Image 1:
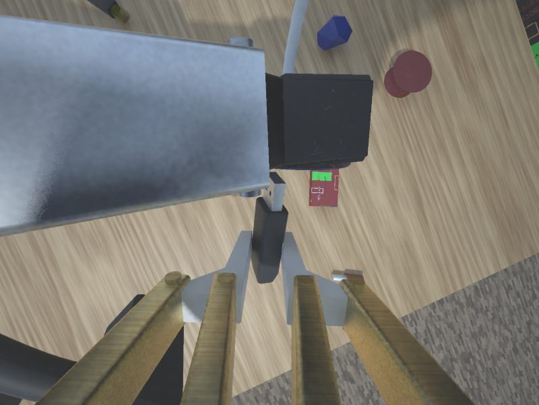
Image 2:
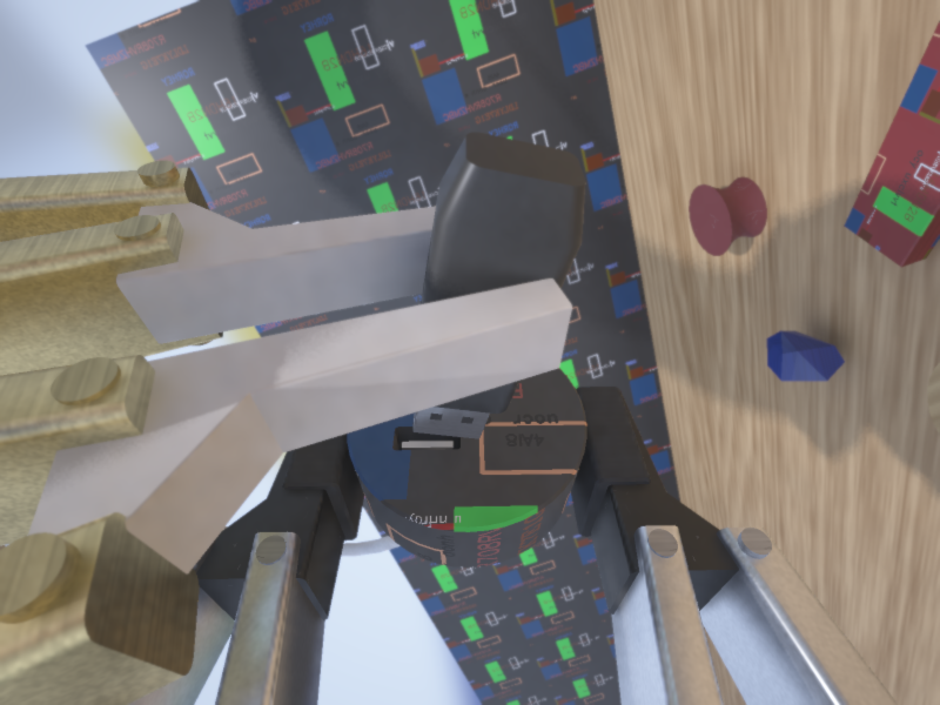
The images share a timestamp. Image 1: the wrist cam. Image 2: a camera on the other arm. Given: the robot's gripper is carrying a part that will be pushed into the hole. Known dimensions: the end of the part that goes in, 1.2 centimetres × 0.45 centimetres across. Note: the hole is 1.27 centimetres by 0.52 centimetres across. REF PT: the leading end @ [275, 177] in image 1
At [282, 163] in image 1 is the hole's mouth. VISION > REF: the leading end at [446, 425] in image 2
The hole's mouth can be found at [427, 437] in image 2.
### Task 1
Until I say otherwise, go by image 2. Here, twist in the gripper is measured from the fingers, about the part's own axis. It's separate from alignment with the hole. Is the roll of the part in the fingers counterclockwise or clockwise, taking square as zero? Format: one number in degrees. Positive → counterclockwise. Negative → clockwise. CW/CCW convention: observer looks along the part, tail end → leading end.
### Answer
-17
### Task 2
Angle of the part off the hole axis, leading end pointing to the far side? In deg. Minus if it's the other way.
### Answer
3
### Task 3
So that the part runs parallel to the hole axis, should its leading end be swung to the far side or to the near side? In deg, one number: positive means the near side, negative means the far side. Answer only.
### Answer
3
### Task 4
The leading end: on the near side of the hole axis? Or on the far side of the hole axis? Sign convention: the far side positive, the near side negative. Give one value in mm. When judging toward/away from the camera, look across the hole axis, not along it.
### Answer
-1.5
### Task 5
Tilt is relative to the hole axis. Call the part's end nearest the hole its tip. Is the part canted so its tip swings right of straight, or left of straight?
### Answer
Left
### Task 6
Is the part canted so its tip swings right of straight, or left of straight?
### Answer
Left
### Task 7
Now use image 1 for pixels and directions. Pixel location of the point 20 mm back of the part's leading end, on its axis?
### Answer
[269, 221]
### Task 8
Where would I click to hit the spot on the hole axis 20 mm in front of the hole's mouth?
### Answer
[279, 215]
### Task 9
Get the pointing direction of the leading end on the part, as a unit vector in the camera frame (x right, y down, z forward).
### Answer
[0.11, -0.89, -0.45]
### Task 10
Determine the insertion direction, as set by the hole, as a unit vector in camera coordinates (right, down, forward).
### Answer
[0.03, -0.96, -0.28]
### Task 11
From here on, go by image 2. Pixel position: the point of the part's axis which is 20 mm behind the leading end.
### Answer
[468, 352]
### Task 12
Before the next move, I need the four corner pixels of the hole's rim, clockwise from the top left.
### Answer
[395, 426], [460, 425], [460, 449], [392, 450]
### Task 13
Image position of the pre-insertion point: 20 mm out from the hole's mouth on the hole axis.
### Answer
[418, 368]
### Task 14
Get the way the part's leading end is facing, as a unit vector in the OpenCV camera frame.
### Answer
[-0.20, 0.66, 0.73]
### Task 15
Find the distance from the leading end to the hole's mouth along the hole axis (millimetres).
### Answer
5.6
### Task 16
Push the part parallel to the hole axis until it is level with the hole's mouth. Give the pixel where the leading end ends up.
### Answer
[448, 442]
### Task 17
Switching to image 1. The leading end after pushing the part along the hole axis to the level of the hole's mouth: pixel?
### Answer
[276, 162]
